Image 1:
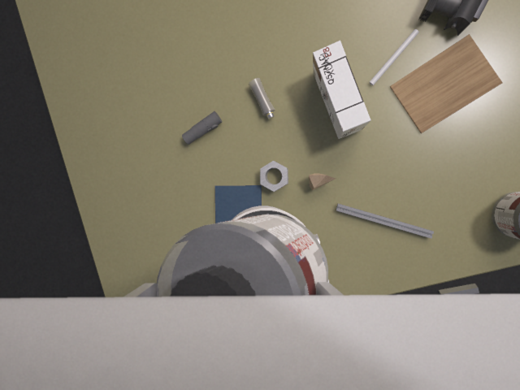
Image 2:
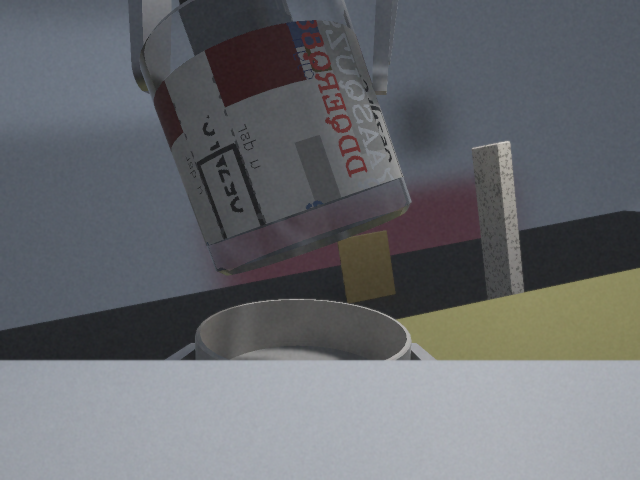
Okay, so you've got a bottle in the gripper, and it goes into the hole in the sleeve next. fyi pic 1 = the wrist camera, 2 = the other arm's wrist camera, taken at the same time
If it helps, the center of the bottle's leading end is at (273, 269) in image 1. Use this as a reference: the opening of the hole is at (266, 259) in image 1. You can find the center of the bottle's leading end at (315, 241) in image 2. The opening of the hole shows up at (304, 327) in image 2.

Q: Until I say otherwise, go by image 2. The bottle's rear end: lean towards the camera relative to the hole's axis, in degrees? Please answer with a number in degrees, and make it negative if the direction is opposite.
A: -3.6
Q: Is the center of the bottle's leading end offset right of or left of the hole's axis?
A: right
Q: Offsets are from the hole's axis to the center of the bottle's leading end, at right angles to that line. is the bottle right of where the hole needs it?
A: yes
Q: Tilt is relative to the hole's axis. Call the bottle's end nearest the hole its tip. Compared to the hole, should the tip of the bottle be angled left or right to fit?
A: Left.
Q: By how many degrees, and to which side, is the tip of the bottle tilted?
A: 21.5° to the right
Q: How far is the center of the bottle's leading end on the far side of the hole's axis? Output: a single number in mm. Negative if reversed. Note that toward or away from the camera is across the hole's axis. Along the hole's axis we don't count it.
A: -0.4
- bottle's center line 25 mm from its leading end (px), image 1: (257, 280)
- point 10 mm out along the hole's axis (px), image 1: (266, 263)
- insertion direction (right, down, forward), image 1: [-0.03, 0.00, 1.00]
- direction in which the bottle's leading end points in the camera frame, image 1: [0.34, 0.00, 0.94]
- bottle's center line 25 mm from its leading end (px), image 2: (288, 163)
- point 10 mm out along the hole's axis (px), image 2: (305, 296)
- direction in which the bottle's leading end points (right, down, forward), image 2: [0.33, 0.94, 0.07]
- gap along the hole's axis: 27.5 mm
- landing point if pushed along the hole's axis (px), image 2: (312, 327)
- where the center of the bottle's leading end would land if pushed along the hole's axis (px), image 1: (270, 259)
